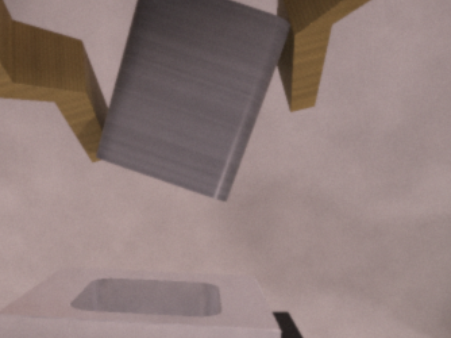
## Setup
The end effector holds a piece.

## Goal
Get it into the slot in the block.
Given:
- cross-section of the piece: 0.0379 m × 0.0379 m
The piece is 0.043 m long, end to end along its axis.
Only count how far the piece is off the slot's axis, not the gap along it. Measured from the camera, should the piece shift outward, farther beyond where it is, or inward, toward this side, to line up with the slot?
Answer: Inward
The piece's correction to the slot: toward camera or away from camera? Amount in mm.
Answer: Toward camera, 14.7 mm.
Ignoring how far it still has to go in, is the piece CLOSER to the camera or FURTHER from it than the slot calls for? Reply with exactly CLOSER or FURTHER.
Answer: FURTHER
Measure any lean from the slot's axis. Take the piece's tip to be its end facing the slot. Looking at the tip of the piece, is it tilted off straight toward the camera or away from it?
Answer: Away
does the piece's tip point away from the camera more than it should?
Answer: yes
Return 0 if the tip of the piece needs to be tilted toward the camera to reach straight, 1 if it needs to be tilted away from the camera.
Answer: 0
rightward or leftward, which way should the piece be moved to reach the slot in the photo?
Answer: leftward
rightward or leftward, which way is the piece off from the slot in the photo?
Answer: rightward
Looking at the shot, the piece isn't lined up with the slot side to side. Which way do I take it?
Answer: Left
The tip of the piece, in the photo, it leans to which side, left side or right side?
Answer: left
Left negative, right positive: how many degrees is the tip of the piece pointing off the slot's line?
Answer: -16°
